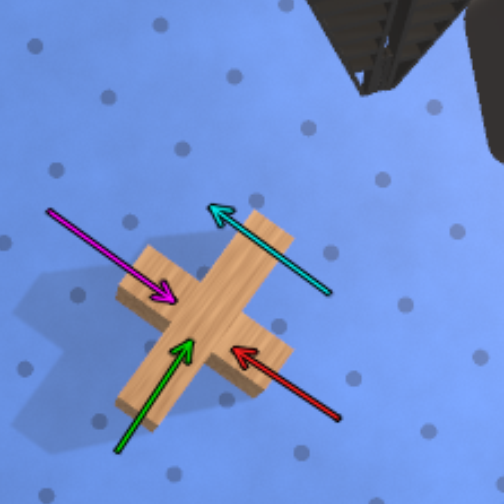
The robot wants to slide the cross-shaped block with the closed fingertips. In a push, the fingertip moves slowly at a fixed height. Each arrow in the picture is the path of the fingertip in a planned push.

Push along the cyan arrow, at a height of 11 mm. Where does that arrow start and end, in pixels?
From [328, 293] to [211, 207]

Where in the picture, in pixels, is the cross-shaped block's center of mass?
[202, 323]

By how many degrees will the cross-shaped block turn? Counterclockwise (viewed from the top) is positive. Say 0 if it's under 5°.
46
